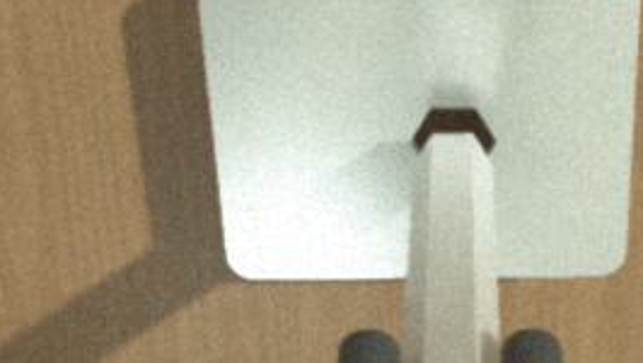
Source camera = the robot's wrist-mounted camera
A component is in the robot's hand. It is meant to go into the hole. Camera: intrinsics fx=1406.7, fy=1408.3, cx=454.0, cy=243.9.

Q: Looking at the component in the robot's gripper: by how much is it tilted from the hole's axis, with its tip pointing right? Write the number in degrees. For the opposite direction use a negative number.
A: -0.4
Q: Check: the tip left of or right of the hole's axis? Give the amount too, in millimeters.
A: 0 mm
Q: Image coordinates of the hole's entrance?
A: (453, 142)
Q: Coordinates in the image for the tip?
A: (452, 164)
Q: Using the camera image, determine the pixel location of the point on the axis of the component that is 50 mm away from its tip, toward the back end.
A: (451, 325)
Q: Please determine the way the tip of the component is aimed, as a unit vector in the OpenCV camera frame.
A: [0.00, -0.51, 0.86]
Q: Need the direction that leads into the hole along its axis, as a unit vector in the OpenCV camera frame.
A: [0.01, -0.51, 0.86]
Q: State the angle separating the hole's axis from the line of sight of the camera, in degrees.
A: 26.4°
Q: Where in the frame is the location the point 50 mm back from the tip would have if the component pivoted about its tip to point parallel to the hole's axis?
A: (448, 325)
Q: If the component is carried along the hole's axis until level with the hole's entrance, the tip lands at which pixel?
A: (453, 138)
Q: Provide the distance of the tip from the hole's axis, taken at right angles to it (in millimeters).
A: 1 mm
